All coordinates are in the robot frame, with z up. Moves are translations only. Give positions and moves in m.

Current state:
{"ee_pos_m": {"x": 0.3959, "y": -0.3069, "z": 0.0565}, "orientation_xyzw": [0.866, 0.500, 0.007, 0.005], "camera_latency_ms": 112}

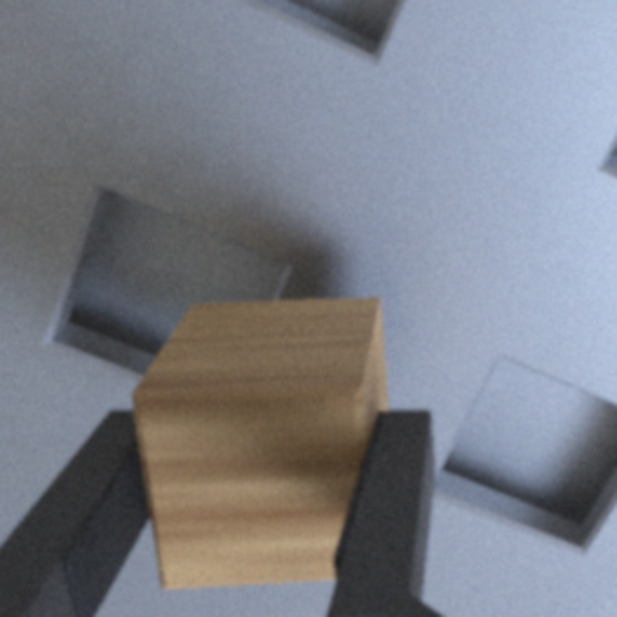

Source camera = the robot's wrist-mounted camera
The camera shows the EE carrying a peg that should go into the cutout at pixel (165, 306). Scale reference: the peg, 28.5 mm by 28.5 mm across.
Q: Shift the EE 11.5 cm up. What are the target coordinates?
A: {"x": 0.3959, "y": -0.3069, "z": 0.1715}
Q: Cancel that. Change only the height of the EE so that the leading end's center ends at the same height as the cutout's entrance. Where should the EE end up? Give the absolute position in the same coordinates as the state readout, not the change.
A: {"x": 0.3959, "y": -0.3069, "z": 0.0443}
